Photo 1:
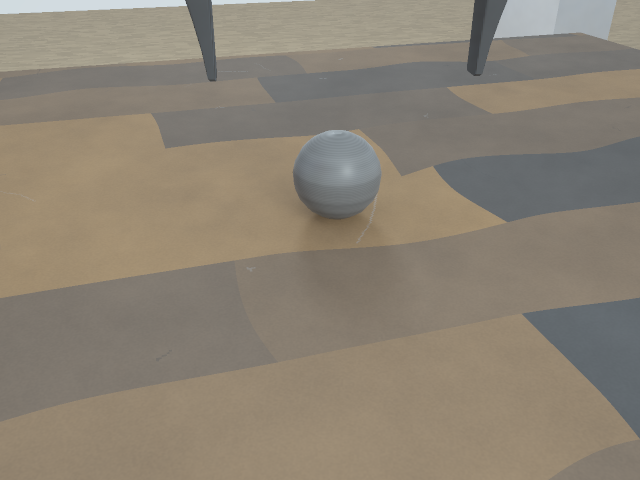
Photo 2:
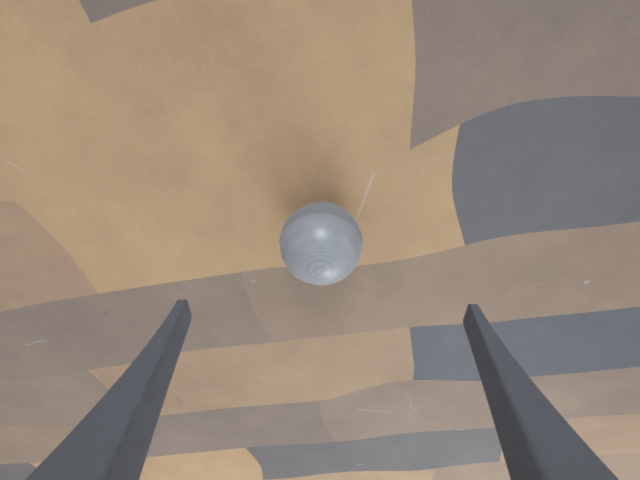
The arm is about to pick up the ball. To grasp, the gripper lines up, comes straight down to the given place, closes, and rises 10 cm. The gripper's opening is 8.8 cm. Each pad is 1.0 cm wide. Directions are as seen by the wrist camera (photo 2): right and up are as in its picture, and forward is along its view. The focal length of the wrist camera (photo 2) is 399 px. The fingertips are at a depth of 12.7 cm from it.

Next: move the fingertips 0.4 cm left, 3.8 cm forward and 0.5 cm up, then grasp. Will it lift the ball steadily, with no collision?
No

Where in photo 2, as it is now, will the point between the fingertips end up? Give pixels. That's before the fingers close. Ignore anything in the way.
(315, 283)

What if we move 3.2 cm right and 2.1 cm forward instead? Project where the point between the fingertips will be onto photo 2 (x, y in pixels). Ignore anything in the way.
(413, 300)

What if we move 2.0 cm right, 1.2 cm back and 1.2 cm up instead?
(395, 276)
